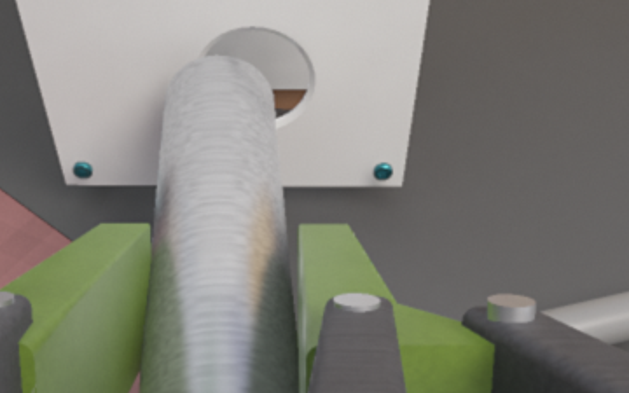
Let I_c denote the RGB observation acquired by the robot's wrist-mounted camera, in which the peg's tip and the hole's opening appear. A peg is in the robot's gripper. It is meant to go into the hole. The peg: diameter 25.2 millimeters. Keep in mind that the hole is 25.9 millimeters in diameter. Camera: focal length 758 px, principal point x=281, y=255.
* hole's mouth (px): x=254, y=81
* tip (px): x=219, y=104
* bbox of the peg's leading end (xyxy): [165, 55, 273, 148]
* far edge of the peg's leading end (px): x=216, y=148
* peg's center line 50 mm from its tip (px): x=220, y=252
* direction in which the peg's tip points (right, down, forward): [-0.06, -0.69, 0.72]
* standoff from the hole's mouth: 5.7 mm
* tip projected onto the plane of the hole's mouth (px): x=221, y=90
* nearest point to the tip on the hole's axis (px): x=253, y=95
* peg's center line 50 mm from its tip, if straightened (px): x=201, y=260
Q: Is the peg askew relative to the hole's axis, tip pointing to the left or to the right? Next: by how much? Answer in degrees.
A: left, 4 degrees
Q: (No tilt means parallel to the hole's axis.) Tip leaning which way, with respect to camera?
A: Away from the camera.
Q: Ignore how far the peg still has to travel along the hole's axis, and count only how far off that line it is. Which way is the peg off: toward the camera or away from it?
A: Away from the camera, 3.3 mm.
